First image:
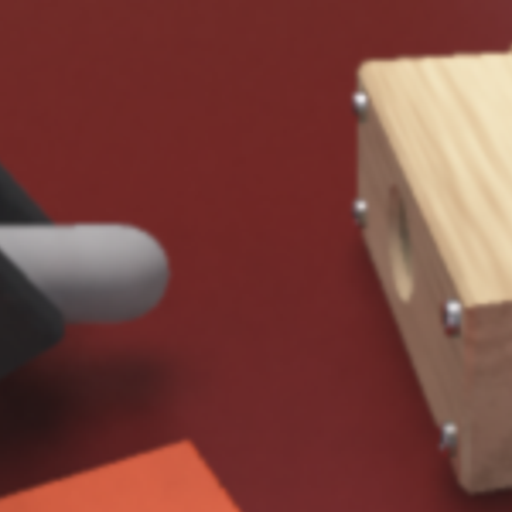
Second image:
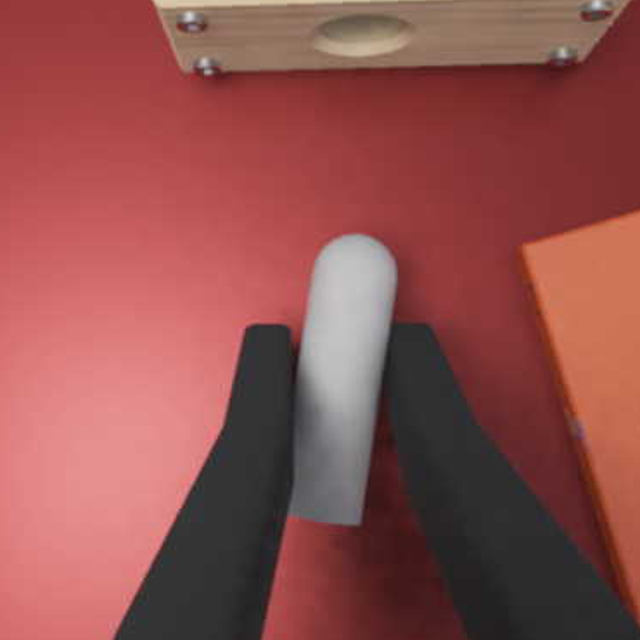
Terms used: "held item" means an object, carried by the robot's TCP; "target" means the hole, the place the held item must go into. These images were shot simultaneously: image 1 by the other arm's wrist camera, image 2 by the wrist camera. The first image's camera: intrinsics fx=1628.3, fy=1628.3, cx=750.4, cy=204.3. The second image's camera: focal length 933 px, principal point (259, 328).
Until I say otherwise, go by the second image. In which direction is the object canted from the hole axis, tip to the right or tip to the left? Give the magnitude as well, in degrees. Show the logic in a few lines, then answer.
Tip at (361, 236)
30 mm back along its center line: (333, 415)
If it were straight, that would be at (363, 417)
The difference has a component of 30.3 px to the left
At about 6.14 px/mm, that's 30.3 / 6.14 = 4.9 mm
Its tail end leans asin(4.9 / 30) = 9° that way, so its tip points to the right
=> 9° right
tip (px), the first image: (167, 272)
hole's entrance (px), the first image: (399, 243)
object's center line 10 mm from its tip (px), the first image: (93, 274)
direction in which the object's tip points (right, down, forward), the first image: [0.97, -0.01, 0.25]
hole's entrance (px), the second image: (362, 36)
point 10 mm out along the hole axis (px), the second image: (363, 95)
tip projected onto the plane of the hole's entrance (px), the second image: (358, 39)
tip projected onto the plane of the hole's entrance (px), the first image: (398, 248)

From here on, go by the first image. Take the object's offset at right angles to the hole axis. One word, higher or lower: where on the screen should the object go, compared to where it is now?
higher
